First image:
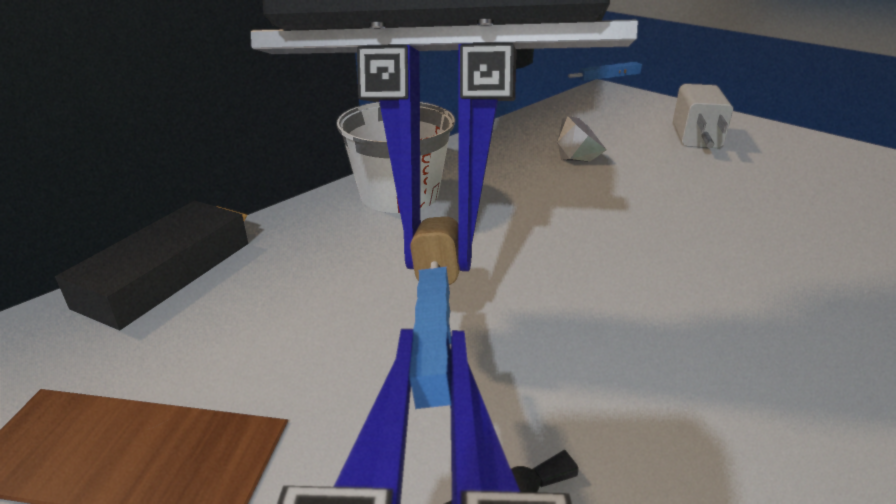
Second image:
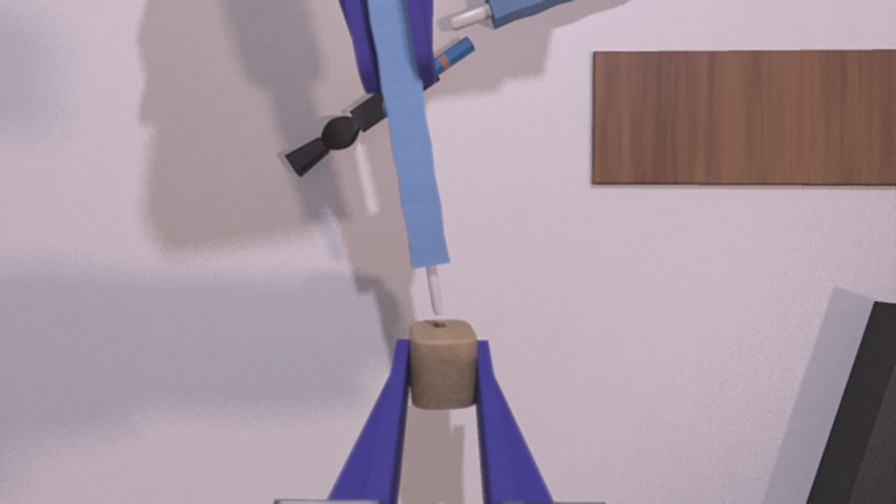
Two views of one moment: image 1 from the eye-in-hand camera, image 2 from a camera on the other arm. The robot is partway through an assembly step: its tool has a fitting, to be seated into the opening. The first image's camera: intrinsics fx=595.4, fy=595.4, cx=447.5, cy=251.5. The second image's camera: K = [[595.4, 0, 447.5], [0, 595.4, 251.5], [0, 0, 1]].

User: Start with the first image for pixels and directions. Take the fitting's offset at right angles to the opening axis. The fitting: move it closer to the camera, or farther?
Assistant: Farther
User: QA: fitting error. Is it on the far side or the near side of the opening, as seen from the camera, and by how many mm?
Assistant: Near side, 3.1 mm
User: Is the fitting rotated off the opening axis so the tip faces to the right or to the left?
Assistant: Left
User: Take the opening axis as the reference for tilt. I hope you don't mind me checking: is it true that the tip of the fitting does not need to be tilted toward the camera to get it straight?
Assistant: No
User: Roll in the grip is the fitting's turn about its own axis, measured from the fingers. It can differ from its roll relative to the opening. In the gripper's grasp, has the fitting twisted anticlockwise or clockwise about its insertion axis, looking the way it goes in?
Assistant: Anticlockwise
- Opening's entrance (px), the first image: (436, 270)
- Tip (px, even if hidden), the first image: (435, 266)
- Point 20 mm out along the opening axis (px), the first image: (426, 297)
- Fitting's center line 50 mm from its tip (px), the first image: (432, 340)
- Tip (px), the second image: (438, 313)
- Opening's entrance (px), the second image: (439, 325)
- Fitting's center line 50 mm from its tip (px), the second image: (403, 99)
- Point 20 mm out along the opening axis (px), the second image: (439, 244)
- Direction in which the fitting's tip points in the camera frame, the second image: [0.15, 0.97, 0.18]
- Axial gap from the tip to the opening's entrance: 3.9 mm
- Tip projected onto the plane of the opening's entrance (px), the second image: (438, 328)
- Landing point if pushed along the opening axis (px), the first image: (436, 261)
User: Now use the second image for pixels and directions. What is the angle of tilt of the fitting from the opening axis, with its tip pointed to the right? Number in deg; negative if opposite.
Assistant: 8
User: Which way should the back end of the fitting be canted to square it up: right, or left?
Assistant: It should be canted right.
